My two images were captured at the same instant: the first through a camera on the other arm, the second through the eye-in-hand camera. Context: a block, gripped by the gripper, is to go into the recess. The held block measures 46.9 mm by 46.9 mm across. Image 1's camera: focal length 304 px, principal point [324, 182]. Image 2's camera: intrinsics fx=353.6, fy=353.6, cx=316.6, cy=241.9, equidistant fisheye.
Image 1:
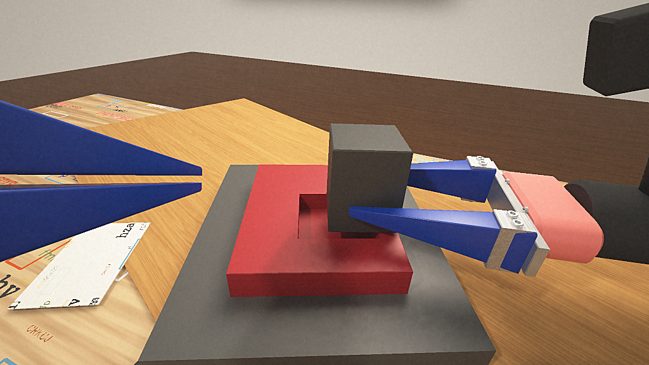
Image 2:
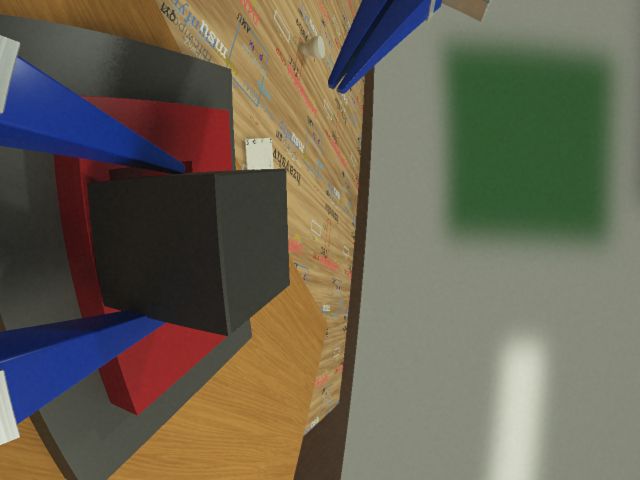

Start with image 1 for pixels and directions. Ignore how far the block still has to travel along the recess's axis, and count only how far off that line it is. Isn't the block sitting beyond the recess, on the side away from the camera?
Yes
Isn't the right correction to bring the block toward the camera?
Yes
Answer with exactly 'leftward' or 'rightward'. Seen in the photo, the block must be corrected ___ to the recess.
leftward
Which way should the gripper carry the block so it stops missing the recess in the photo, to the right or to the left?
It should carry it to the left.
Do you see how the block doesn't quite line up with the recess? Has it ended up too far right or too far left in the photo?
It's ended up too far right.
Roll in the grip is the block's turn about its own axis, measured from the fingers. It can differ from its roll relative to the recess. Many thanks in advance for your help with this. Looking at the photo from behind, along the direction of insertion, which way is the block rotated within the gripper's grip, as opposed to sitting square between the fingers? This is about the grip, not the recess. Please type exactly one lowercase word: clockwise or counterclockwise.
counterclockwise
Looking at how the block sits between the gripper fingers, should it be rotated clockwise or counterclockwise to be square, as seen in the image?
Clockwise
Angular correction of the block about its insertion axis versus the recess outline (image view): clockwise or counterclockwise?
counterclockwise
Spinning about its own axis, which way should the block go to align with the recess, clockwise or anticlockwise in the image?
It should go anticlockwise.
